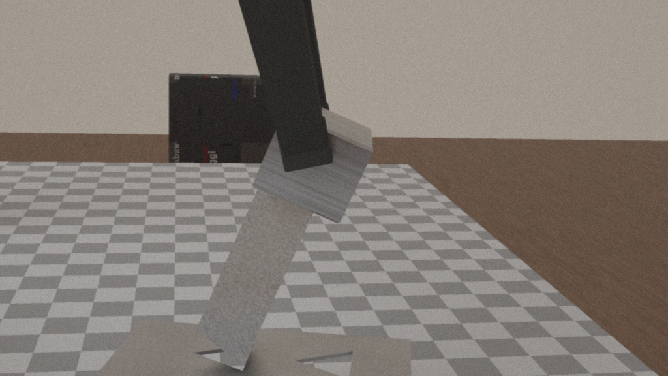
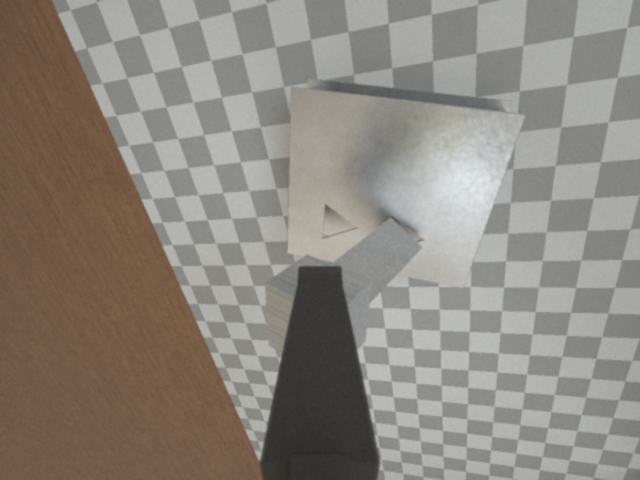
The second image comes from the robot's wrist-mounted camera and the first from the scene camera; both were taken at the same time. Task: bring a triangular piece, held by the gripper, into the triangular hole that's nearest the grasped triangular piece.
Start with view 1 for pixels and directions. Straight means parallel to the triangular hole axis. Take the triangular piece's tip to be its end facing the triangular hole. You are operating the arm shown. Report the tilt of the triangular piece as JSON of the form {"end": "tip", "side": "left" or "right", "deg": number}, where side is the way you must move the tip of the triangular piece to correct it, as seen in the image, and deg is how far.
{"end": "tip", "side": "right", "deg": 21.0}
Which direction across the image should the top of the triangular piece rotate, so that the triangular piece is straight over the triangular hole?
Left
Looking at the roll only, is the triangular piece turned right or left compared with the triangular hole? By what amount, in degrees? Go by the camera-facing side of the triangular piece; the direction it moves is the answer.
3.7 degrees right
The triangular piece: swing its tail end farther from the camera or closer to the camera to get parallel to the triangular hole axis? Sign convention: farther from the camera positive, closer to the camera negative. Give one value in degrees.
5.5
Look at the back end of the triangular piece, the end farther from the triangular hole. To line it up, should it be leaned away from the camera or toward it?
Away
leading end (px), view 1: (230, 343)
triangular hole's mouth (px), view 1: (230, 355)
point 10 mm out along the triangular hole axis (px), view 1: (230, 332)
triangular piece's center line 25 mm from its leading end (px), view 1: (253, 292)
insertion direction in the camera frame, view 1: [-0.04, 0.97, 0.23]
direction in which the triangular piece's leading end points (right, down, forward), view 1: [-0.41, 0.88, 0.26]
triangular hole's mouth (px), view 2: (400, 235)
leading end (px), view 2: (399, 239)
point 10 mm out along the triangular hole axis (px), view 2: (399, 243)
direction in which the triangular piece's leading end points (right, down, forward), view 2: [0.58, -0.38, 0.72]
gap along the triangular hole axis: 5.2 mm
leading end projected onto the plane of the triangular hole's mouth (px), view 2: (400, 235)
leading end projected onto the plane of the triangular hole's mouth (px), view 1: (230, 355)
